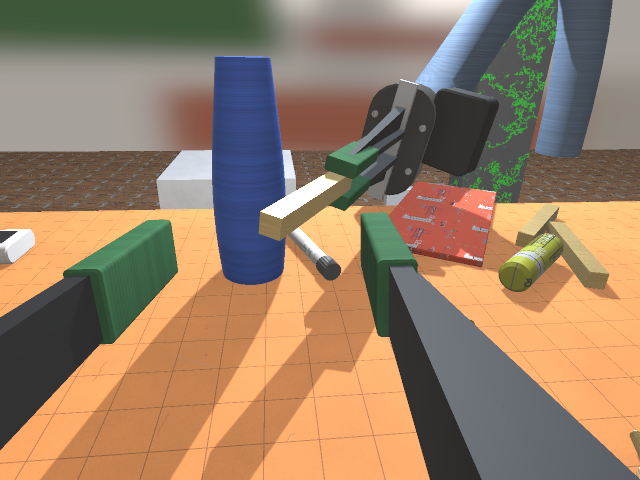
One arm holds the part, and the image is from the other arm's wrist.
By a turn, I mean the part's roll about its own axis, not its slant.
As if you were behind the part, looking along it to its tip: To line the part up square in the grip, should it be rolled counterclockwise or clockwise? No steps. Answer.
counterclockwise
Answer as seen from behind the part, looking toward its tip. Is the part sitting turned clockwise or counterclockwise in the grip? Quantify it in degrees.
clockwise, 4.8 deg
